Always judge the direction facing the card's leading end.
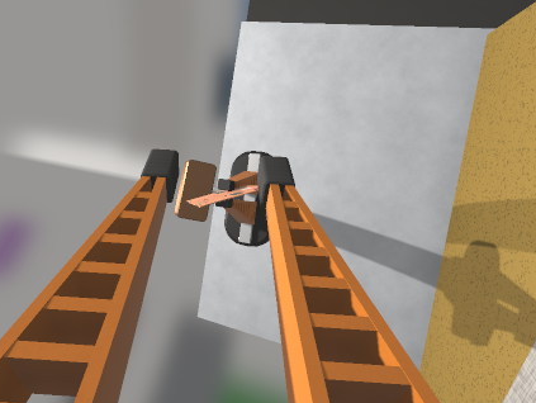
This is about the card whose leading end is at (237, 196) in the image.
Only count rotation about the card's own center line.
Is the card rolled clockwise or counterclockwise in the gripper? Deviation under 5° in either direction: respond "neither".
Counterclockwise
